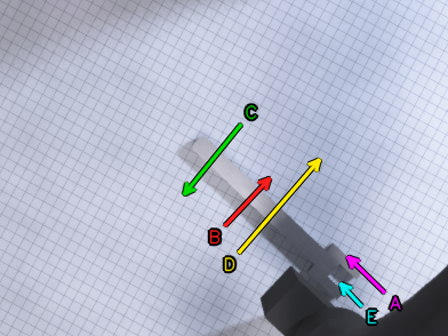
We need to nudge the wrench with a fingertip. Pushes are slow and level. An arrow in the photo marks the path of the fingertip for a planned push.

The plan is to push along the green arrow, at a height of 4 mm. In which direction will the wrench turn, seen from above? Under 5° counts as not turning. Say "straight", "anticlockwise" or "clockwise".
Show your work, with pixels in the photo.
The push goes from (240, 125) to (184, 193).
In the photo, it goes mostly down.
The center of mass is at (280, 219).
The push's line passes left of the center of mass.
Pushing down, left of the center of mass, turns it counterclockwise.
Answer: anticlockwise
